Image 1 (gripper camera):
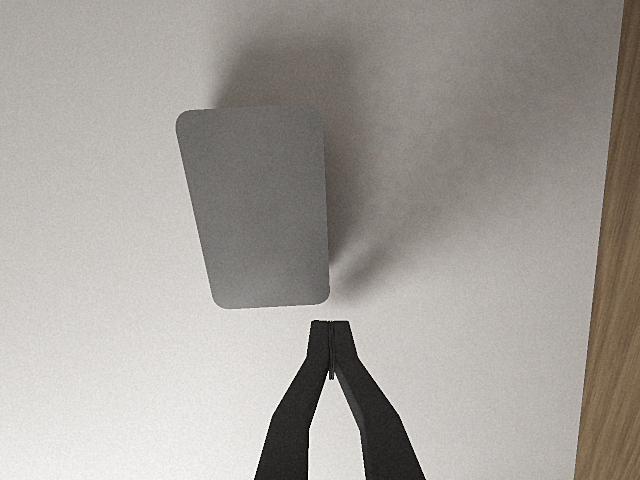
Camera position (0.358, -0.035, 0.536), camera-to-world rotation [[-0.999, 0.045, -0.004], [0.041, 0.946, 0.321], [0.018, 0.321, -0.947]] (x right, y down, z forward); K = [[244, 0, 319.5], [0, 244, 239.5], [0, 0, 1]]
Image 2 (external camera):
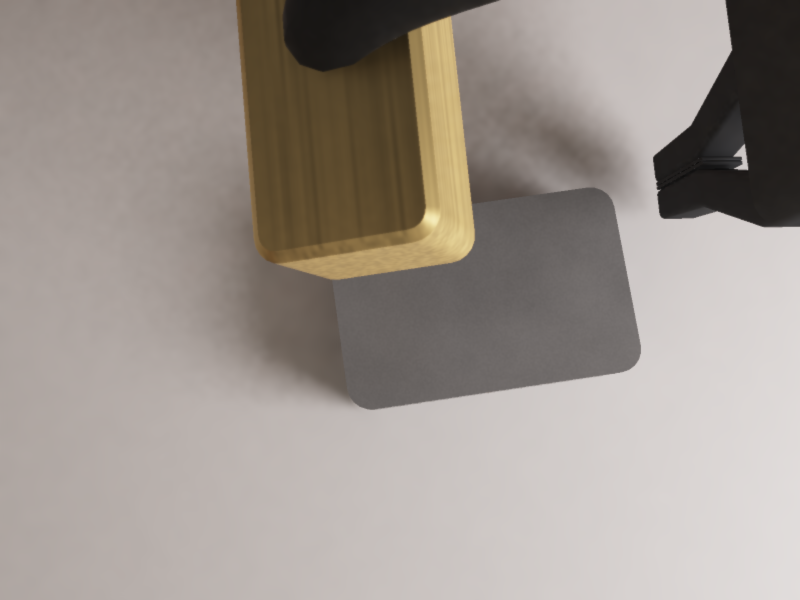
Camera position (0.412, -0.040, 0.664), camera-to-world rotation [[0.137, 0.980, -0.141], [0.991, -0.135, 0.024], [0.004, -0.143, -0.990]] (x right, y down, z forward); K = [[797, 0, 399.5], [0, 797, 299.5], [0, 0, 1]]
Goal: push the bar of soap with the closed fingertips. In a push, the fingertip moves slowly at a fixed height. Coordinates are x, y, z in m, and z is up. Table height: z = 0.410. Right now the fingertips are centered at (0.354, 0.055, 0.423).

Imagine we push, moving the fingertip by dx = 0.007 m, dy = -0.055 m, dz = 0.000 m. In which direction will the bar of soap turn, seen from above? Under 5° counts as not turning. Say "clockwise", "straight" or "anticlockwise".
anticlockwise
